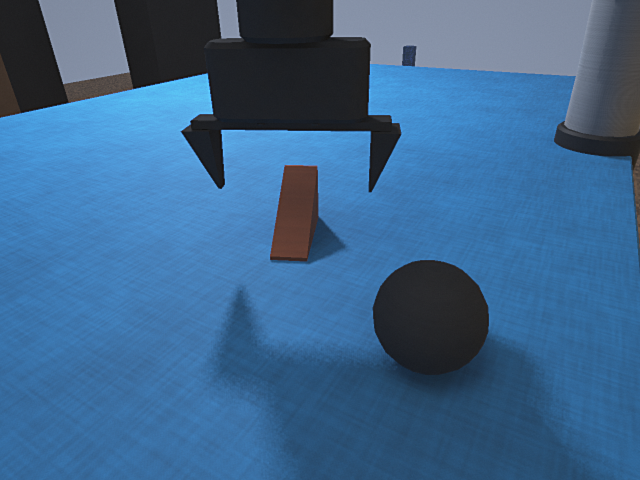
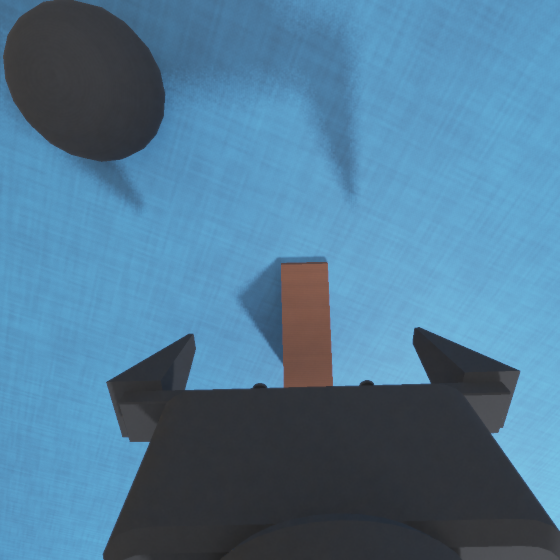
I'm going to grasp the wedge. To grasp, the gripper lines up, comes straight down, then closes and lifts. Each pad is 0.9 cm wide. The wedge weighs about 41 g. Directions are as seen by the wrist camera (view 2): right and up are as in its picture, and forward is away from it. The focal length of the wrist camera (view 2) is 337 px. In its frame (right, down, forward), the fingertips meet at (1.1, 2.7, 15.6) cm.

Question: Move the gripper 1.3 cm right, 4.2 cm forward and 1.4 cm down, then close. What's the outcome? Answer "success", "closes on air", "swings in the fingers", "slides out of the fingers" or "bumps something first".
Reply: success

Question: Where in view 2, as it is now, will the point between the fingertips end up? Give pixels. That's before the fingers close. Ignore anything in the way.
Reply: (320, 349)

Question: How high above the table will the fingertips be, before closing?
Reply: 1.3 cm

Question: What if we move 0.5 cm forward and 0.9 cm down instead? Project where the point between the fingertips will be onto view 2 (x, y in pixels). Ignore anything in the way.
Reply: (302, 354)

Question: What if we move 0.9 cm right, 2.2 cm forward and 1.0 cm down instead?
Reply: (317, 350)

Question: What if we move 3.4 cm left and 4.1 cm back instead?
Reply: (212, 358)

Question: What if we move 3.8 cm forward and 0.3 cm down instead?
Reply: (299, 332)

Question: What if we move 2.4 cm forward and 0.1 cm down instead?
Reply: (300, 332)

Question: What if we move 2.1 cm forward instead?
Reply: (300, 331)

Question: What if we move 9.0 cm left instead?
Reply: (109, 338)
